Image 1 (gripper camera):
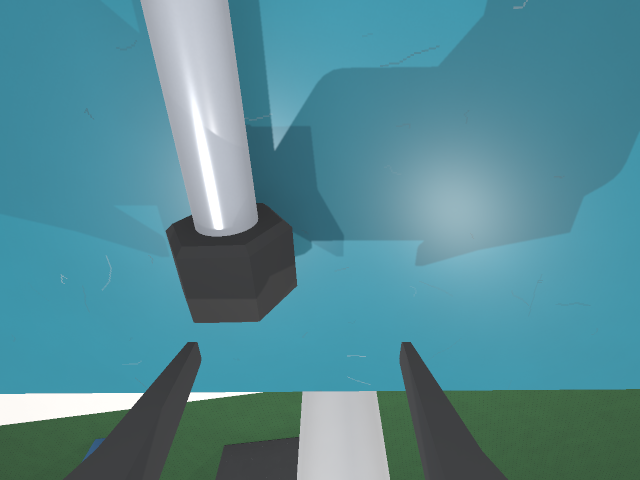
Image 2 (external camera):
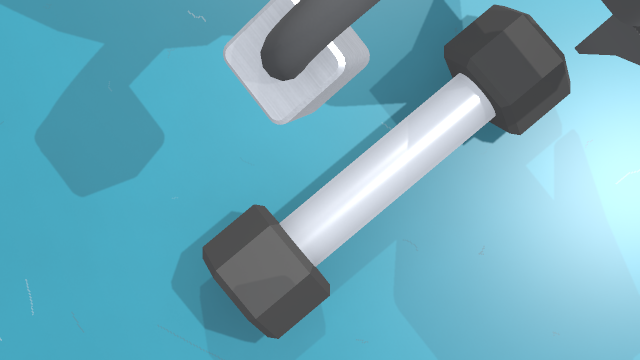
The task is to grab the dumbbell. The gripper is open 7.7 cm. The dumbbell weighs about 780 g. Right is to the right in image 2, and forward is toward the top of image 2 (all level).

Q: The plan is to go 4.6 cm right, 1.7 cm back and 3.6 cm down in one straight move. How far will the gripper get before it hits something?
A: All the way
